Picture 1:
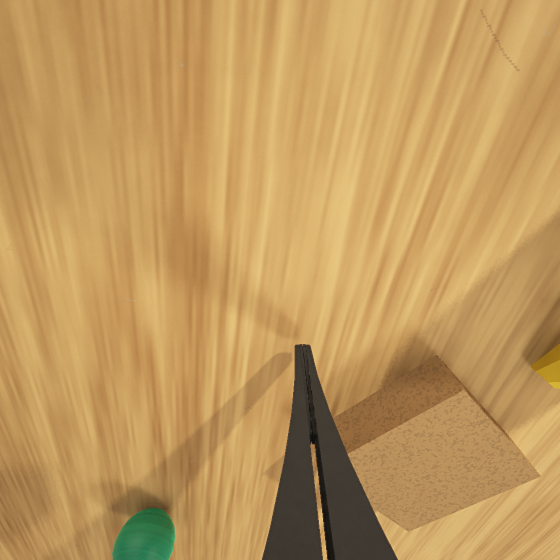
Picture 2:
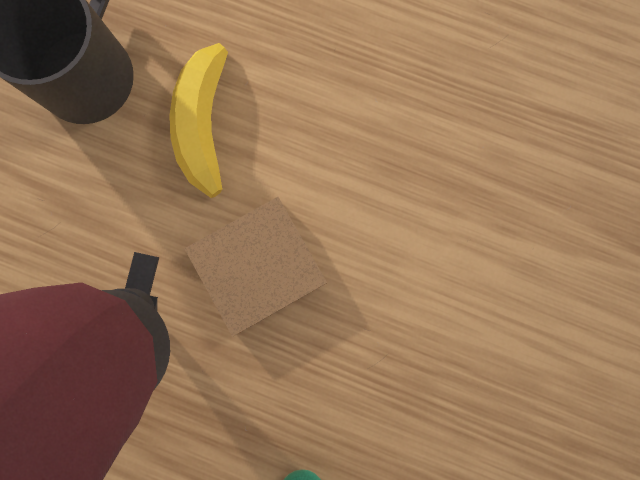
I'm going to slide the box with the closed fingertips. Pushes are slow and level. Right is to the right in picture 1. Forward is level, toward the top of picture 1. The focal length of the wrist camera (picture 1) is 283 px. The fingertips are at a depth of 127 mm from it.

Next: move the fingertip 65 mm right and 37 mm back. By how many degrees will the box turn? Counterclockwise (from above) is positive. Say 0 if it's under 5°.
-19

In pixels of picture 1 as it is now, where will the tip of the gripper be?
(427, 404)

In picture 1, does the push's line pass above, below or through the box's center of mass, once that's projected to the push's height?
Above it

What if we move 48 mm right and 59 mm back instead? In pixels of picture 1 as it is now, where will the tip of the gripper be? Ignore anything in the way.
(386, 433)

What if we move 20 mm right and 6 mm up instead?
(350, 357)
